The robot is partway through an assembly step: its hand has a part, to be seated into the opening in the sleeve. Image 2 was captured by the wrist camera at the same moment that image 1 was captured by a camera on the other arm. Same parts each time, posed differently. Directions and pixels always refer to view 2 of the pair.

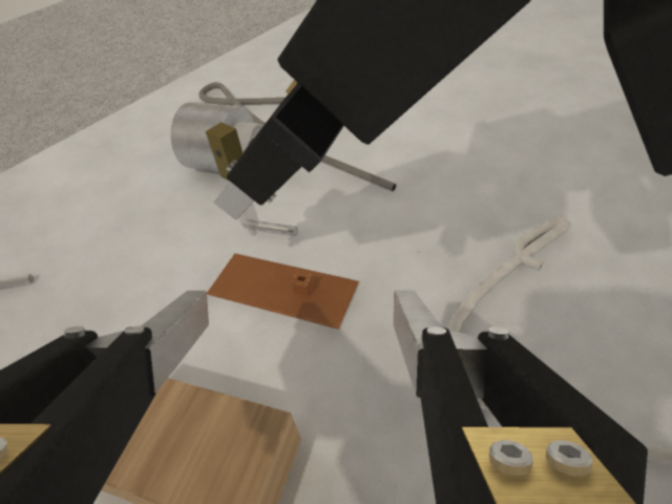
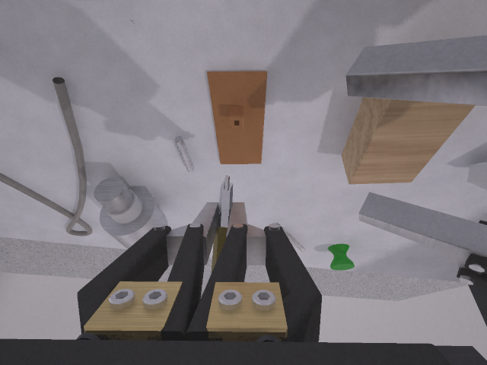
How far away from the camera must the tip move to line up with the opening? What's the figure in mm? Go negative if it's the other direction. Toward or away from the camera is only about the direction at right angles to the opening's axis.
-27.7
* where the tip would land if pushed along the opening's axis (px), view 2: (228, 153)

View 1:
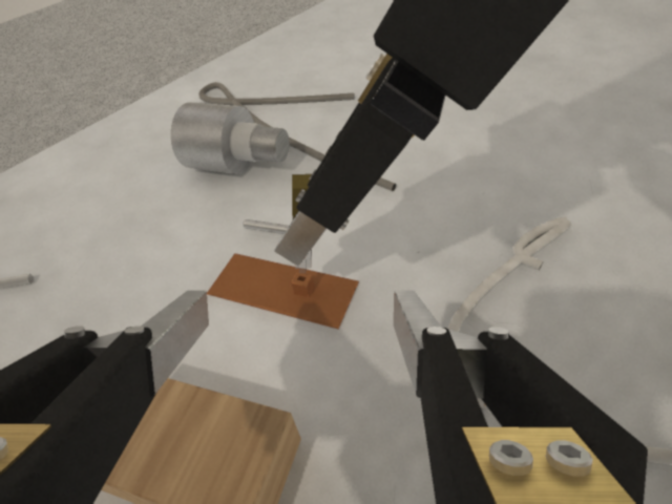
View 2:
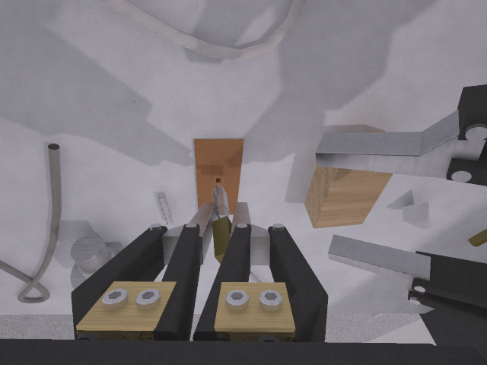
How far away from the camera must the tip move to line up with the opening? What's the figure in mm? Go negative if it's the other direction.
1.6
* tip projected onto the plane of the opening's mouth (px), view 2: (218, 178)
